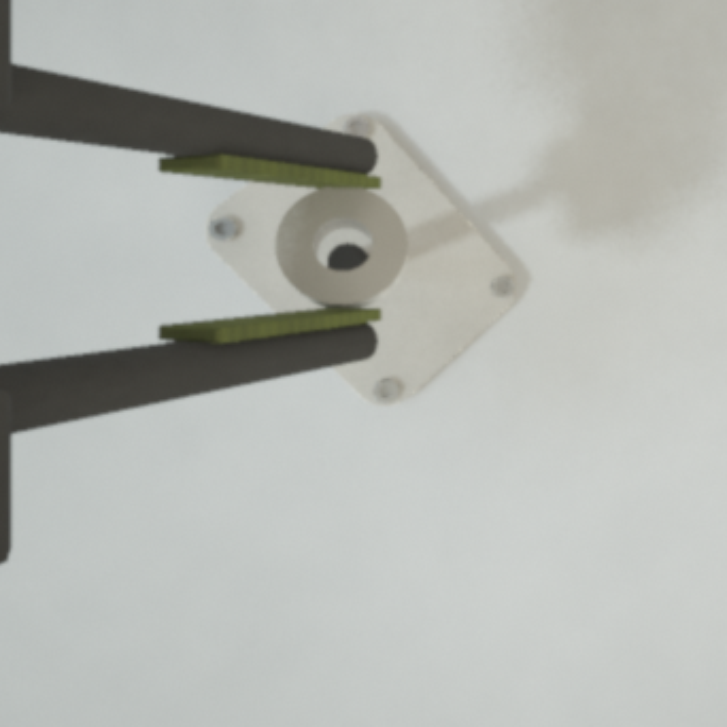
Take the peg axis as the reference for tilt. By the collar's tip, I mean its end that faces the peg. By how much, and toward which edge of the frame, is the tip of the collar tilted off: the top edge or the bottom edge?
8.4° toward the bottom edge

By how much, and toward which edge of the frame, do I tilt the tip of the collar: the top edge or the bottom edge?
8.4° toward the top edge

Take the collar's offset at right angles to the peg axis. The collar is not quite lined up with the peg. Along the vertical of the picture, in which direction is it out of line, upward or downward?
Upward
